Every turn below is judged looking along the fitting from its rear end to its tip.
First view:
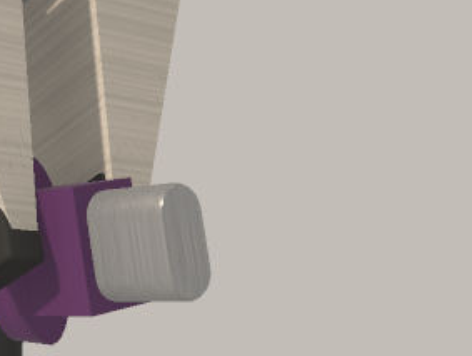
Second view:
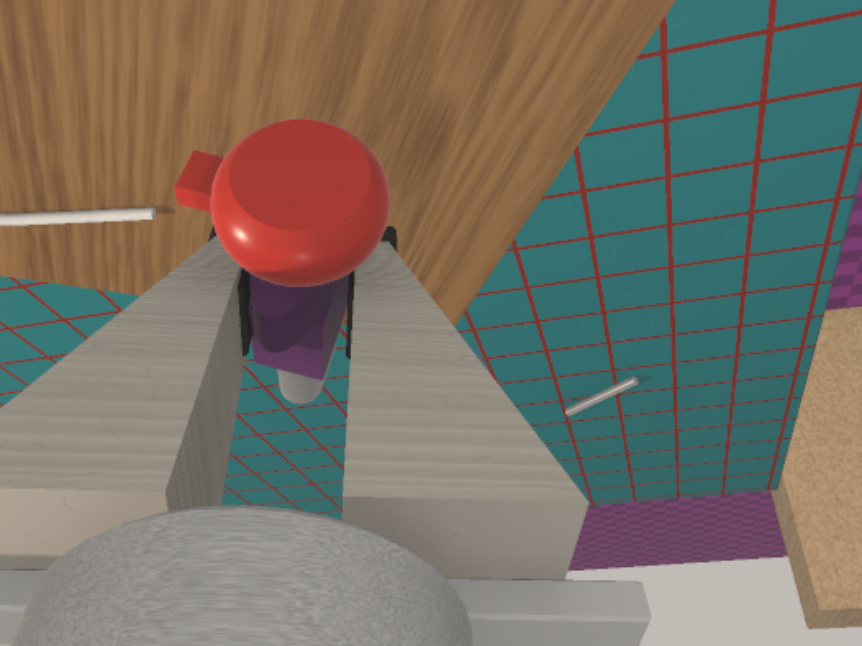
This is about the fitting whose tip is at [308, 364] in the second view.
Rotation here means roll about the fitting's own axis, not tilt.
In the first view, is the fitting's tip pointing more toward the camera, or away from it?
toward
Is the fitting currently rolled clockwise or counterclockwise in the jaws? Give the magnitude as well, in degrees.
clockwise, 13°
